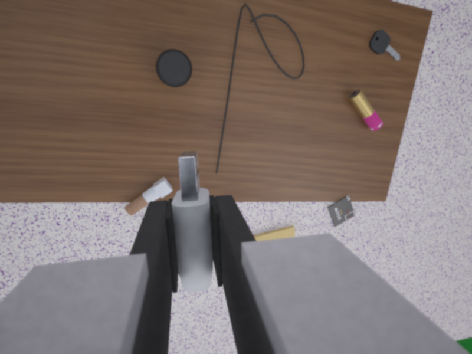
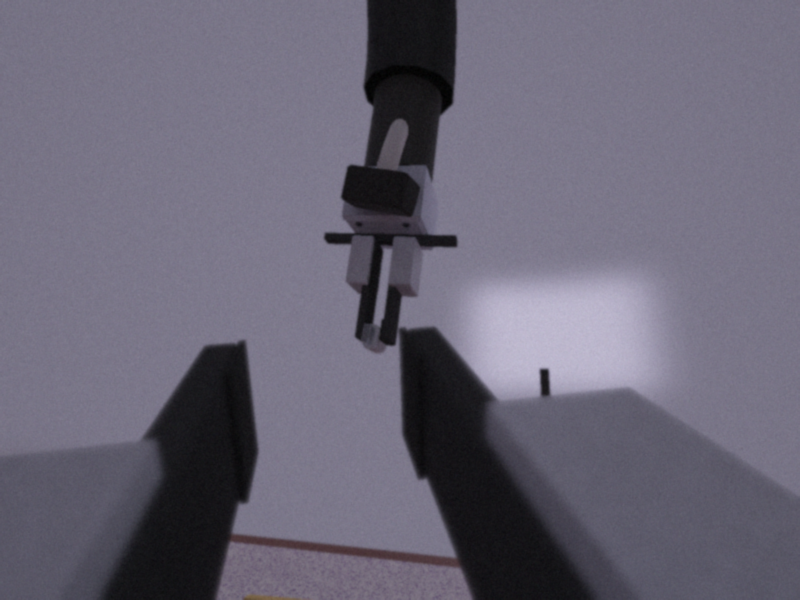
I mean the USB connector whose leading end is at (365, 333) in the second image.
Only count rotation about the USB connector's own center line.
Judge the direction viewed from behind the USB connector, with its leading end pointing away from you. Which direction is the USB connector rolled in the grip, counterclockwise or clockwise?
Counterclockwise

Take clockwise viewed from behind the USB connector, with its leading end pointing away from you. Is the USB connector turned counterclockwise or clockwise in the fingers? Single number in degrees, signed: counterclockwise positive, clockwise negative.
5
